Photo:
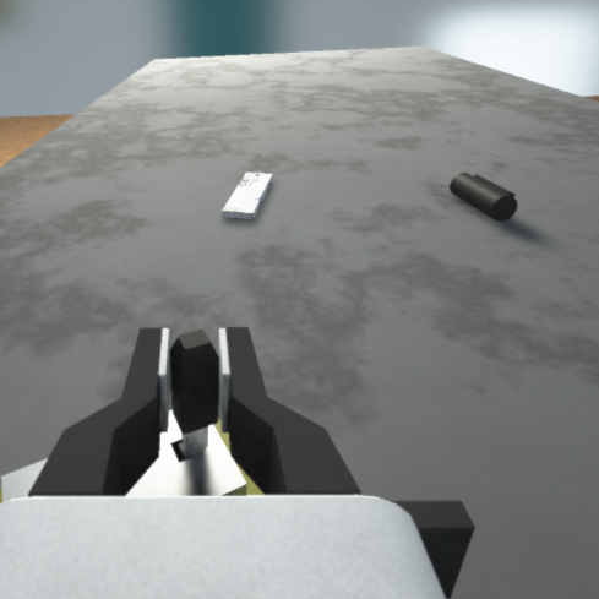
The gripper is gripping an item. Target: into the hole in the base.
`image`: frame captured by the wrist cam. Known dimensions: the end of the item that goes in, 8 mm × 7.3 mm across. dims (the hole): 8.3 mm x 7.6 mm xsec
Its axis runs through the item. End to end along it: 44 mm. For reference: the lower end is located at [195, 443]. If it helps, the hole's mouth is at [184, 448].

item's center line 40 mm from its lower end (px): [194, 350]
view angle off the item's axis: 39°
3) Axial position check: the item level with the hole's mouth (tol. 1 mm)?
yes
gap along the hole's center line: 0.4 mm
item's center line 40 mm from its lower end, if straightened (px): [187, 348]
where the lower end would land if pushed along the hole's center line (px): [195, 444]
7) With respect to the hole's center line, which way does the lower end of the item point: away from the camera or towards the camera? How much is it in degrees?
away, 1°
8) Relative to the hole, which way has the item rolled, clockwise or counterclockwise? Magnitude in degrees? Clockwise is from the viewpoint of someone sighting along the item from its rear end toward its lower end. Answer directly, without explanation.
clockwise, 2°
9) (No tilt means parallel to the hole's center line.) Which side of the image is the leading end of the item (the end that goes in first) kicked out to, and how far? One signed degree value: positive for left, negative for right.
3°
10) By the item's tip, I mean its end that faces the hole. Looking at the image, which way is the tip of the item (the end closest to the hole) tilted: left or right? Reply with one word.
left
